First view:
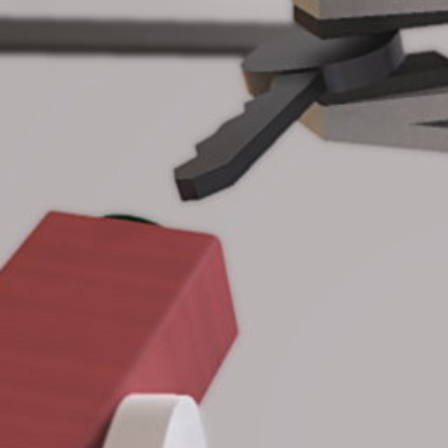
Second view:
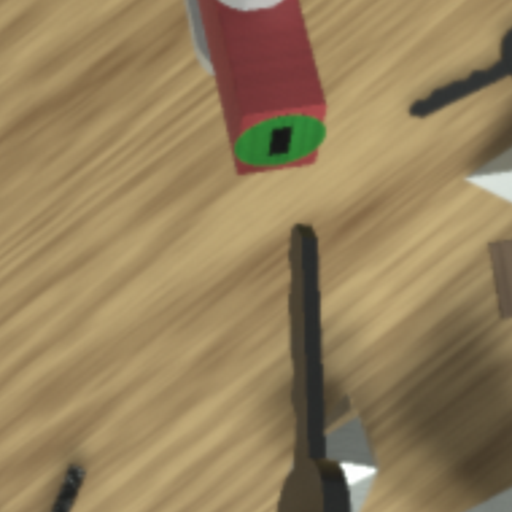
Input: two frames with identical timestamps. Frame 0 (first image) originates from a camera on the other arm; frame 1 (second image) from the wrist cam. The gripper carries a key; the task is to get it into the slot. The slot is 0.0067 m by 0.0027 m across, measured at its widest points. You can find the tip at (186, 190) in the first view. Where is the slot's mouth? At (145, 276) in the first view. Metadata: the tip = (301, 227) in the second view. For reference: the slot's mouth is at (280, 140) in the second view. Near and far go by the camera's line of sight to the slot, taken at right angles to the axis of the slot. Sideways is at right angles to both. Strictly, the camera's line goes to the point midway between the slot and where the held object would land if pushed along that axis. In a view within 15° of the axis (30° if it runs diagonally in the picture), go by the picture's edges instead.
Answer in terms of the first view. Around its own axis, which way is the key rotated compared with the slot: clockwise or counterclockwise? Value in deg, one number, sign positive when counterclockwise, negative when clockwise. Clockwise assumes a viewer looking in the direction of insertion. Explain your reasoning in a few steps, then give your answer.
Across its tip, its midline runs from (182, 179) to (190, 201)
Matched to the slot, that would run from (185, 179) to (187, 201)
So it's rolled about 13° clockwise
Final answer: -13
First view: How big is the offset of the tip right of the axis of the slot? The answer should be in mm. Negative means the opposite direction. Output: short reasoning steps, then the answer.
Tip at (186, 190), slot at (145, 276)
Gap along the axis ≈ 12.1 mm
Pushed straight in, it lands at (130, 271)
Its miss has a component of 15.3 px left
Scale that way ≈ 12.95 px/mm
Offset = 15.3 / 12.95 = 1.2 mm
Final answer: -1.2
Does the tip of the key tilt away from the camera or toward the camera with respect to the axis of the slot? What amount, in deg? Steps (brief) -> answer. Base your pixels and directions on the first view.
Tip at (186, 190)
30 mm back along its center line: (295, 86)
If it were straight, that would be at (293, 36)
The difference has a component of 35.2 px away from the camera
At about 7.64 px/mm, that's 35.2 / 7.64 = 4.6 mm
Its back end leans asin(4.6 / 30) = 9° that way, so its tip points toward the camera
Final answer: Toward, 9°
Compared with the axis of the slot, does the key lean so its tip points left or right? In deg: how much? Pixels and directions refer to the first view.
Left, 6°
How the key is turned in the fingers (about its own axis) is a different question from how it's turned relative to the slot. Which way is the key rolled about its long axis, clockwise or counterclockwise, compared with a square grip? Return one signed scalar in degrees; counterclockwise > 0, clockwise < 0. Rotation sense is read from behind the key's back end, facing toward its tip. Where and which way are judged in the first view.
-13
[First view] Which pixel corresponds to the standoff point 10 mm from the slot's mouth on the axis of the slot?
(191, 207)
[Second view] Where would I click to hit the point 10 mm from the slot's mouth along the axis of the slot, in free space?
(296, 208)
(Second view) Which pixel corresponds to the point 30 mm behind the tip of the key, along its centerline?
(308, 456)
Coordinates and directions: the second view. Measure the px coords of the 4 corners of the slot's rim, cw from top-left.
(271, 128), (293, 125), (288, 152), (268, 155)
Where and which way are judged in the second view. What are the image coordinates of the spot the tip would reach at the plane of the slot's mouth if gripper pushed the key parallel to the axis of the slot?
(281, 145)
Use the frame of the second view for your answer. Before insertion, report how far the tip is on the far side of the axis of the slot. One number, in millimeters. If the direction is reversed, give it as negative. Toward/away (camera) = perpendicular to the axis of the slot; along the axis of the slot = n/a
1.3
